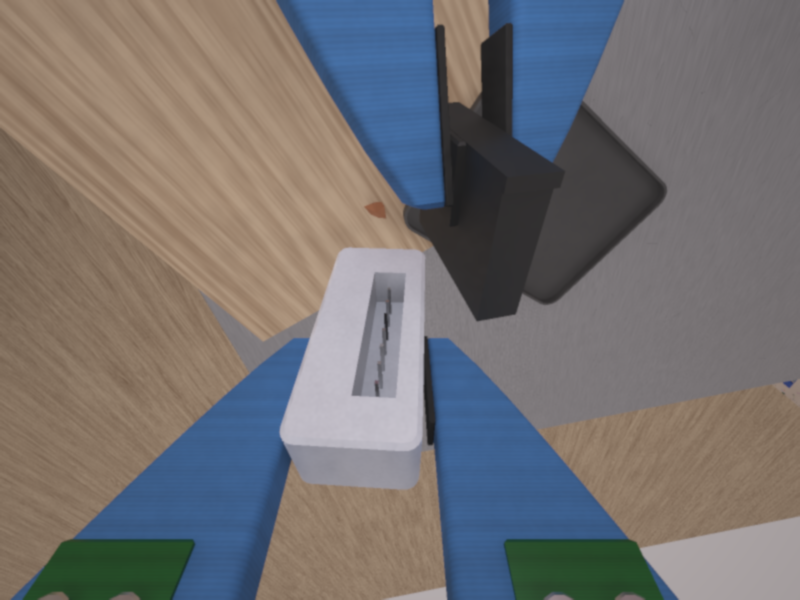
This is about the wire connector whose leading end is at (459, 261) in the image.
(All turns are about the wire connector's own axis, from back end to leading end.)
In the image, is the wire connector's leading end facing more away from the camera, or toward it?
Away

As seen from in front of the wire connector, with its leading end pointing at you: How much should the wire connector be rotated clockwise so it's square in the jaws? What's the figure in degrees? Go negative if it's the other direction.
2

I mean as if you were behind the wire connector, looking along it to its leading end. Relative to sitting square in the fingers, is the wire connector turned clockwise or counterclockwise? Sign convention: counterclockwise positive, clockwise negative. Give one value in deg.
-2
